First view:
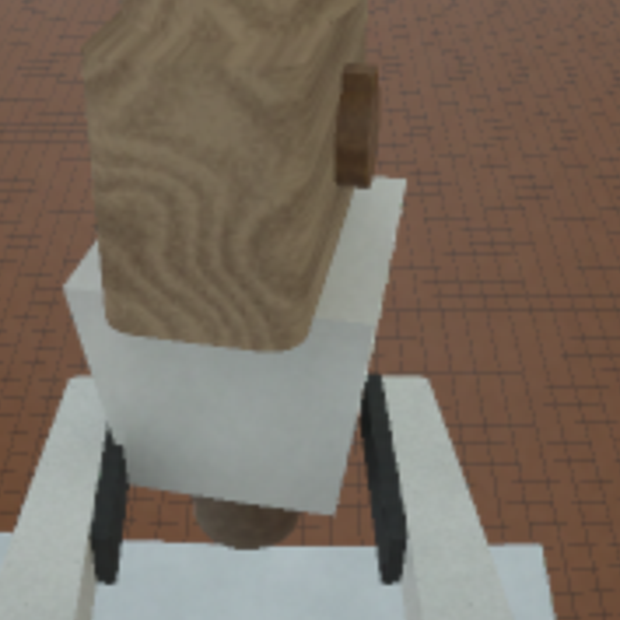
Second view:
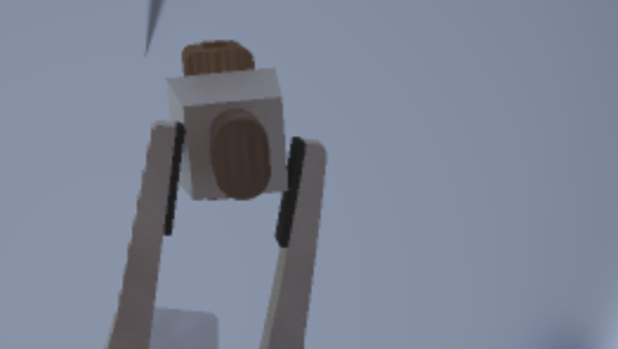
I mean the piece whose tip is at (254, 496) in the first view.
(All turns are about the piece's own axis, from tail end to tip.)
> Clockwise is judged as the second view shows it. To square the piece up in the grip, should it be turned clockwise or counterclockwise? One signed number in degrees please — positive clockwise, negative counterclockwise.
13

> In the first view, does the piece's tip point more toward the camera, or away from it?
away

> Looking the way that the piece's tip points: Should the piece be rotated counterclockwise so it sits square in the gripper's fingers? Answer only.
yes
